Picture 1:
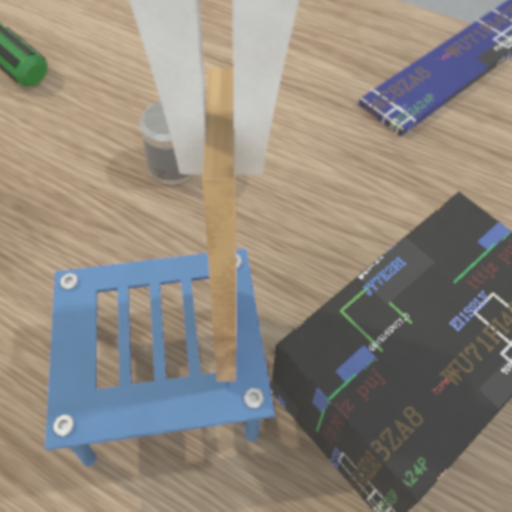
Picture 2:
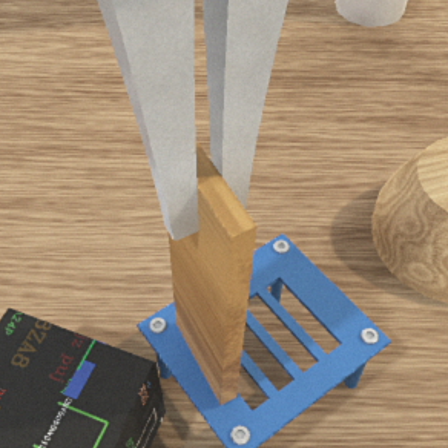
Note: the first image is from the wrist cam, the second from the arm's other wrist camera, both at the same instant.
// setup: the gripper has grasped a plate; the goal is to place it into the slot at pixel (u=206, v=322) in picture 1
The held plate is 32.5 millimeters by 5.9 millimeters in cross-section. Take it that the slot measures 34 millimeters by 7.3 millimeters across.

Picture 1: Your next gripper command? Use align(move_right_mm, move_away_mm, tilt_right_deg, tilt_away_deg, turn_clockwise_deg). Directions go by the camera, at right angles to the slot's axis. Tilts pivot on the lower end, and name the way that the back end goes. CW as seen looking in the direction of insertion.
align(-6.5, 5.2, 0, -3, -8)
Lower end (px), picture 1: (227, 332)
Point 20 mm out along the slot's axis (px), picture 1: (204, 294)
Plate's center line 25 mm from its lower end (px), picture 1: (225, 293)
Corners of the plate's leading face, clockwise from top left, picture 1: (219, 287), (236, 287), (236, 381), (216, 381)
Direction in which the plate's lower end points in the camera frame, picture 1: [0.00, 0.67, 0.74]
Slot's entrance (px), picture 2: (229, 365)
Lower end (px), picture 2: (205, 359)
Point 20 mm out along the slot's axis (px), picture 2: (230, 337)
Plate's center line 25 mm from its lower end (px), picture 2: (205, 326)
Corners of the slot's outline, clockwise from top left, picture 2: (192, 334), (209, 323), (269, 397), (252, 411)
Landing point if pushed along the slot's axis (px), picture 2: (205, 363)
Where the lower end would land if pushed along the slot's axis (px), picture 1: (227, 335)
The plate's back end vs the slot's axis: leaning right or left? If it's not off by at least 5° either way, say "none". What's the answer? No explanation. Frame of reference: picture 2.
none
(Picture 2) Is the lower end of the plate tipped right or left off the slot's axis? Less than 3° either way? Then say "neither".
neither
